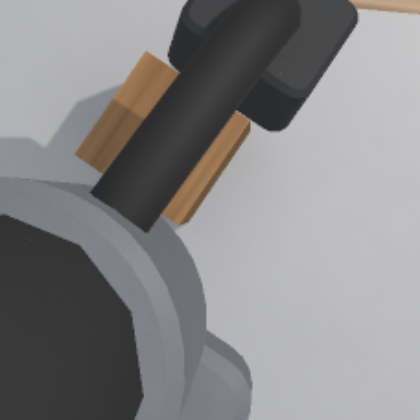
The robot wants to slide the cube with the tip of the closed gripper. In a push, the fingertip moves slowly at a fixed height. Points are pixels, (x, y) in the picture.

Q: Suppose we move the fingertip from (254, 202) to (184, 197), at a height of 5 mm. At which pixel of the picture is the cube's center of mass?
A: (168, 141)

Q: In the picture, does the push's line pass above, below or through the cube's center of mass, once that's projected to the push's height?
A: Below it

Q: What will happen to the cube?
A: It slides, and turns clockwise by about 20° (seen from above).
